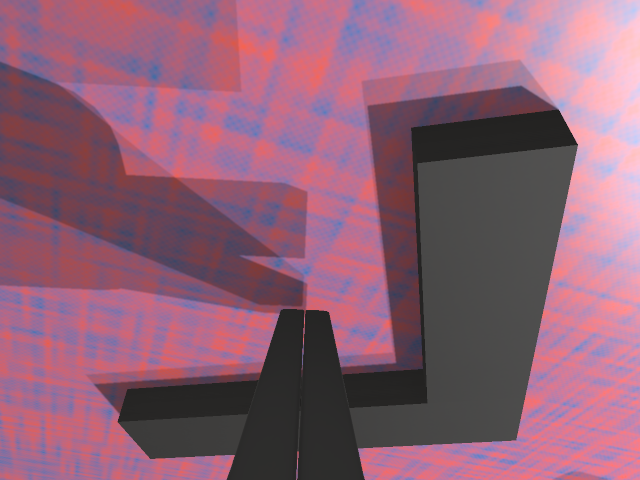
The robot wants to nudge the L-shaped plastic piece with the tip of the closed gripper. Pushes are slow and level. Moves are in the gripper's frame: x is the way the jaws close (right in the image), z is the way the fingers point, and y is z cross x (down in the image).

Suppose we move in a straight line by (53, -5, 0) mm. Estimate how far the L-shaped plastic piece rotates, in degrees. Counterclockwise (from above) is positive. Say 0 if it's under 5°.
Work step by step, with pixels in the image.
The push goes from (304, 322) to (524, 319).
In the image, it goes mostly right.
The center of mass is at (374, 371).
The push's line passes above the center of mass.
Pushing right, above the center of mass, turns it clockwise.
Answer: -17
